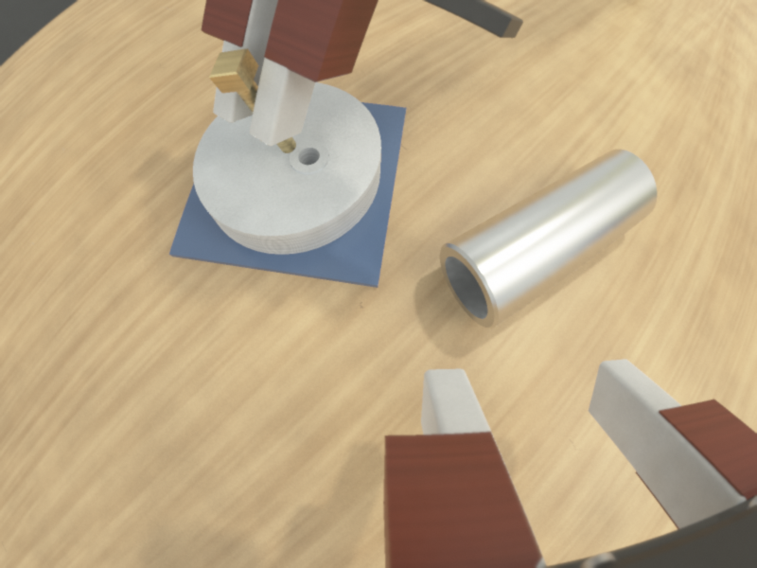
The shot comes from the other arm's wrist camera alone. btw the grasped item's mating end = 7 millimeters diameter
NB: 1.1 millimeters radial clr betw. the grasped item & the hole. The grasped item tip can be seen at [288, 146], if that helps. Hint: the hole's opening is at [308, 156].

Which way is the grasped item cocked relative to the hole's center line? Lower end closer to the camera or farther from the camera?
Farther
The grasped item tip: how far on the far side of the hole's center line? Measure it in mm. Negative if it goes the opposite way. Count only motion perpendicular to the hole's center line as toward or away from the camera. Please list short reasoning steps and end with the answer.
Lower end at [288, 146], hole at [308, 156]
Gap along the axis ≈ 2.6 mm
Pushed straight in, it lands at [289, 149]
Its miss has a component of 11.1 px farther from the camera
Scale that way ≈ 1.84 px/mm
Offset = 11.1 / 1.84 = 6.0 mm
So: 6.0
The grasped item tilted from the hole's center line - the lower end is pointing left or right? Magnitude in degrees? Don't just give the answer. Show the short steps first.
Lower end at [288, 146]
50 mm back along its center line: [236, 73]
If it were straight, that would be at [263, 56]
The difference has a component of 30.0 px left
At about 3.14 px/mm, that's 30.0 / 3.14 = 9.6 mm
Its top leans asin(9.6 / 50) = 11° that way, so its lower end points right
So: 11 deg right
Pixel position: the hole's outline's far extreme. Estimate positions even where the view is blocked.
[306, 147]
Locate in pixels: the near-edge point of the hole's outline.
[311, 164]
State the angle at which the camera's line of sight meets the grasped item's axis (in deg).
37
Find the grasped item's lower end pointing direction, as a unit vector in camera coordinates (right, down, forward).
[0.16, 0.17, 0.97]
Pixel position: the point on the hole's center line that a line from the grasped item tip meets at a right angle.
[308, 152]
